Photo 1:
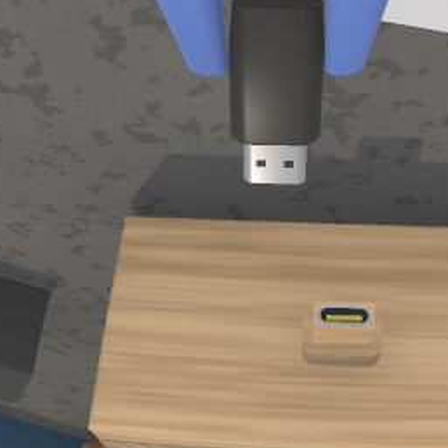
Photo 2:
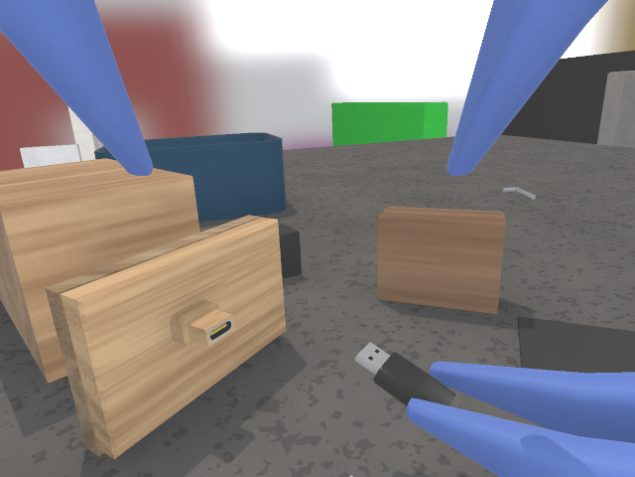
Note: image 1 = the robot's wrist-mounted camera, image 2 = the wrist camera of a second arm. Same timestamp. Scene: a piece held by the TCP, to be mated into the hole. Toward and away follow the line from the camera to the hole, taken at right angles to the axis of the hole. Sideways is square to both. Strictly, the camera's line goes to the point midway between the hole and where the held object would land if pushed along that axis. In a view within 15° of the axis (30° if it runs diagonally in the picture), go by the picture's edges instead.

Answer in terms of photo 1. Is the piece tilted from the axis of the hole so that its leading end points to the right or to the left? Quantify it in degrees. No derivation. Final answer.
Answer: Left, 1°
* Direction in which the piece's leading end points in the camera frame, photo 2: [-0.79, -0.48, 0.39]
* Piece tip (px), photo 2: [362, 350]
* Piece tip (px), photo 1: [274, 179]
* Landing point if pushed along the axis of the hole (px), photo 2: [246, 315]
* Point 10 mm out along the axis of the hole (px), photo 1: [346, 291]
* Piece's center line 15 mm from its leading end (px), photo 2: [410, 384]
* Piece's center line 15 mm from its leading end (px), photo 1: [276, 80]
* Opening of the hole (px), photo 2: [220, 330]
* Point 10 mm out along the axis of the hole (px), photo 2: [245, 338]
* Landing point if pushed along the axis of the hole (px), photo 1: [283, 311]
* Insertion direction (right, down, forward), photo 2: [-0.84, -0.13, 0.53]
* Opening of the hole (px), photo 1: [344, 315]
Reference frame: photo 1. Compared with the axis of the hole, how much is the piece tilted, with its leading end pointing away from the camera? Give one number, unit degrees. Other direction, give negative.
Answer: -22
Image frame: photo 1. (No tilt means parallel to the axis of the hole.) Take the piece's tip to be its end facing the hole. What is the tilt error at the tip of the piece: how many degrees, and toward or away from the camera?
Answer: 22° toward the camera
